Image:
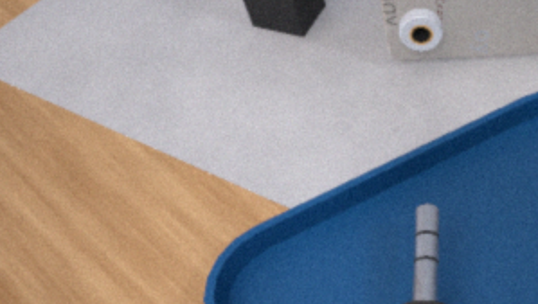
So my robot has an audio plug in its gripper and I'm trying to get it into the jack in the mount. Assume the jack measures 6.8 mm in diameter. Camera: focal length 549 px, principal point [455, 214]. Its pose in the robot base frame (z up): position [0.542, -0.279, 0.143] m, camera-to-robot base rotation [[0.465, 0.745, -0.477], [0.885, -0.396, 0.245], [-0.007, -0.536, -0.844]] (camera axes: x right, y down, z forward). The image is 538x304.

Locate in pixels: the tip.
[427, 207]
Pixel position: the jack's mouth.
[421, 34]
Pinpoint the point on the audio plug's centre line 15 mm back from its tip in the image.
[426, 256]
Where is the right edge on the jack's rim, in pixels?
[431, 34]
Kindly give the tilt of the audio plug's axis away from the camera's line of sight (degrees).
57
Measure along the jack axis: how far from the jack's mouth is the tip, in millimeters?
71.5 mm
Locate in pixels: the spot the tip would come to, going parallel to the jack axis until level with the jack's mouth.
[419, 34]
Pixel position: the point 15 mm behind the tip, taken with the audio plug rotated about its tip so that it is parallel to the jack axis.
[430, 256]
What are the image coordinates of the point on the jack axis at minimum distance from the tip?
[429, 208]
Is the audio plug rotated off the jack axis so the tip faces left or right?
right
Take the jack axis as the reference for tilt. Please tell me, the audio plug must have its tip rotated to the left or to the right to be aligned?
To the left.
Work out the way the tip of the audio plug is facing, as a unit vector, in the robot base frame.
[-0.89, 0.46, 0.00]
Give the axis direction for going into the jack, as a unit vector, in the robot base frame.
[-0.91, 0.40, 0.00]
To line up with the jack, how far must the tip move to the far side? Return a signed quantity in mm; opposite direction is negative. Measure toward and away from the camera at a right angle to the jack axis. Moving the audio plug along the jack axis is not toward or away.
+0.4
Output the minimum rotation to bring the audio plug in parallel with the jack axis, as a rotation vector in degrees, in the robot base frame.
[0, 0, 4]
